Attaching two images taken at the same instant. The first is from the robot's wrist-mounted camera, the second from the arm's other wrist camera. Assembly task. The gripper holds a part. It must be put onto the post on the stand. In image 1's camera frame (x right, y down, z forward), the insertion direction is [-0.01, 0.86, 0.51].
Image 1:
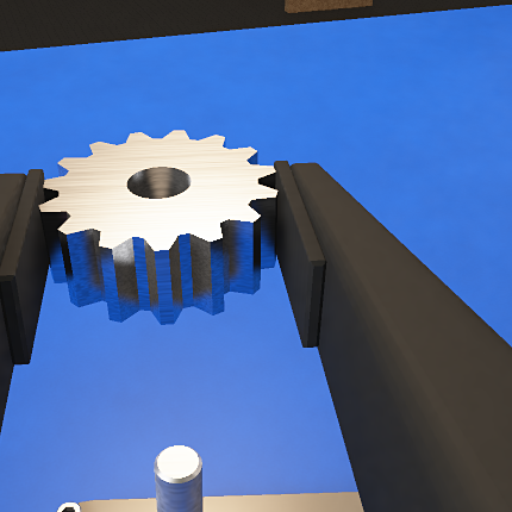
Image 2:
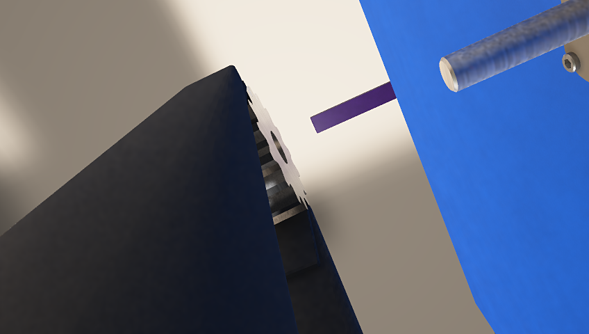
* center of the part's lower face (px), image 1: (164, 251)
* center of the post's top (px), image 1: (178, 461)
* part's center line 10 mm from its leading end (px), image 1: (160, 198)
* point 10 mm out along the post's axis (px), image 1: (176, 423)
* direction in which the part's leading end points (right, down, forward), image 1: [0.02, 0.84, 0.55]
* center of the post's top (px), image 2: (446, 75)
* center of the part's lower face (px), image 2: (279, 147)
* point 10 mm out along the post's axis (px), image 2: (408, 93)
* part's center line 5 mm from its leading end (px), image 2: (262, 155)
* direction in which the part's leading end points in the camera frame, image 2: [0.89, -0.44, -0.11]
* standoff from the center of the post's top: 46 mm
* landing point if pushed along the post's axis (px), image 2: (442, 74)
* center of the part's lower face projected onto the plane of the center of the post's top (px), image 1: (173, 448)
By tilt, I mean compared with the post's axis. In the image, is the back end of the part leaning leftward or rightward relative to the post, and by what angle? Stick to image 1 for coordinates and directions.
Leftward, 1.7°
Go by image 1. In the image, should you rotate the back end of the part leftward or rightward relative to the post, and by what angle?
Rightward, 1.7°
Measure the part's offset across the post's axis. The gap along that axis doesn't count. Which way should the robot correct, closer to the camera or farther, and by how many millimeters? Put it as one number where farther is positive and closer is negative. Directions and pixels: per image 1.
-3 mm
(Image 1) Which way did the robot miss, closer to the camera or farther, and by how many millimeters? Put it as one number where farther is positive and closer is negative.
+3 mm
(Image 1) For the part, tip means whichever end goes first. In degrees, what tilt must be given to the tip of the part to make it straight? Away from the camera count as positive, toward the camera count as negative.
-2.1°
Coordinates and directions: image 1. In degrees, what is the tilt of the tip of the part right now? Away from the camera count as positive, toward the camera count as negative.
+2.1°
